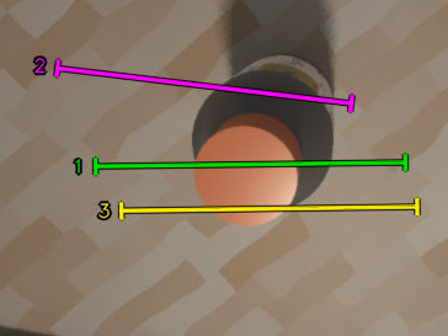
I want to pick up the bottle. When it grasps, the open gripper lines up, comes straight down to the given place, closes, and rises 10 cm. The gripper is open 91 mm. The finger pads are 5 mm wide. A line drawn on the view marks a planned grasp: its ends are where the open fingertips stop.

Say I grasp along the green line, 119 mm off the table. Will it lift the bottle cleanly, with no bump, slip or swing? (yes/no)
yes
